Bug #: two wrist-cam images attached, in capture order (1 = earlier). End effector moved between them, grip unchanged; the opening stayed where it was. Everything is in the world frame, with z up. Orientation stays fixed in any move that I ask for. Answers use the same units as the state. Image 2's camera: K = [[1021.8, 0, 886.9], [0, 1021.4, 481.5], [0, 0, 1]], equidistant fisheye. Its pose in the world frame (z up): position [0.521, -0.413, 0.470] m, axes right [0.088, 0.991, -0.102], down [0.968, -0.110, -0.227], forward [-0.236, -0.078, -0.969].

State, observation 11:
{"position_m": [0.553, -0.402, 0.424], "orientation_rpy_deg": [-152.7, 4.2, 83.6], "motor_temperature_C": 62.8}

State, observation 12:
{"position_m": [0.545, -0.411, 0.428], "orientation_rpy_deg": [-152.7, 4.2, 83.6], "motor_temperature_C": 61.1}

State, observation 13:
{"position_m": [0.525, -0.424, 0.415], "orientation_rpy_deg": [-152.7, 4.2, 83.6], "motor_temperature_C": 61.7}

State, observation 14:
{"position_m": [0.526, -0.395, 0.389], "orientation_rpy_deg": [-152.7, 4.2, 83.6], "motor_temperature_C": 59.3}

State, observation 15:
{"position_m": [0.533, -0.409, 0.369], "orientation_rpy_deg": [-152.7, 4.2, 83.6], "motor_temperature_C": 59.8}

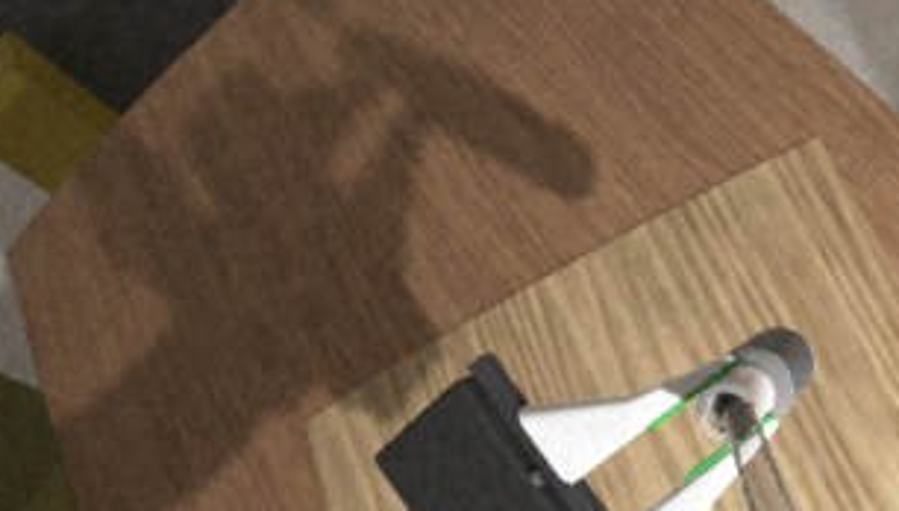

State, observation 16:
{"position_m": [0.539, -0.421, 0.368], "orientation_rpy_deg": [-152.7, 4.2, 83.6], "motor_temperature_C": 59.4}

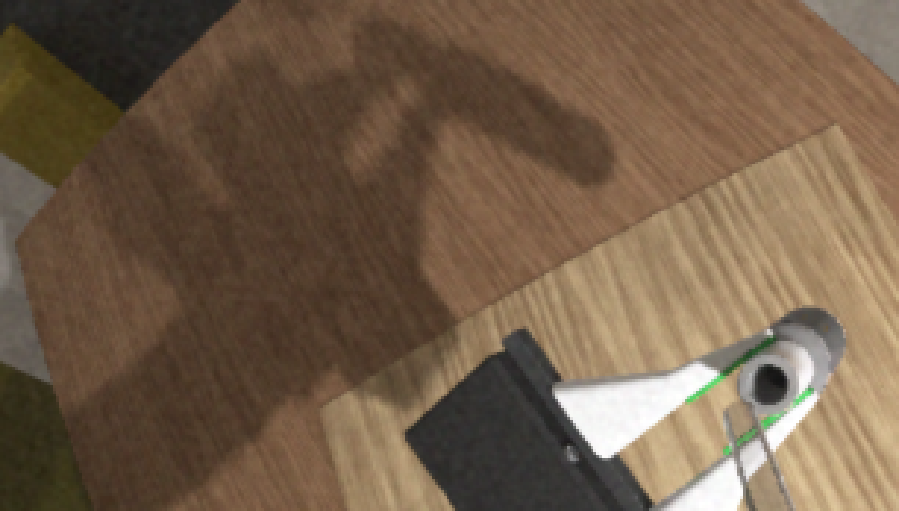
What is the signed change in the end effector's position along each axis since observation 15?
[0.006, -0.012, -0.001]
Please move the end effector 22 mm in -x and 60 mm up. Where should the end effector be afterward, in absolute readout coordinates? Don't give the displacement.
[0.517, -0.421, 0.428]
